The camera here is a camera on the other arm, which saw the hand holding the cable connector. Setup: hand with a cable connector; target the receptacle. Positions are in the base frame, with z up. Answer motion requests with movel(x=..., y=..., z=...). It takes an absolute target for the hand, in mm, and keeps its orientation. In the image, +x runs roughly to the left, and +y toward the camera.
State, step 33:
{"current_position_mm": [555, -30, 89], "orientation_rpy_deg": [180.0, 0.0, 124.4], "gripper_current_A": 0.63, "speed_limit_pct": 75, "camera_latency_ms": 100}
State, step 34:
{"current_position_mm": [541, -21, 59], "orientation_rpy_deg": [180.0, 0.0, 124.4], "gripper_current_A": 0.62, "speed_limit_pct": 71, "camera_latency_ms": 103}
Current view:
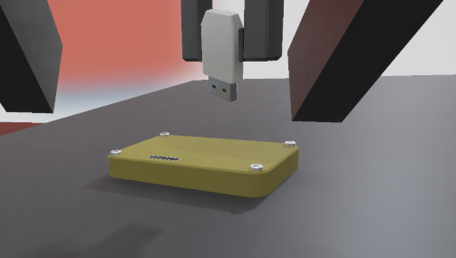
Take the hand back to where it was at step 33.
movel(x=555, y=-30, z=89)
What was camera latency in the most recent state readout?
103 ms
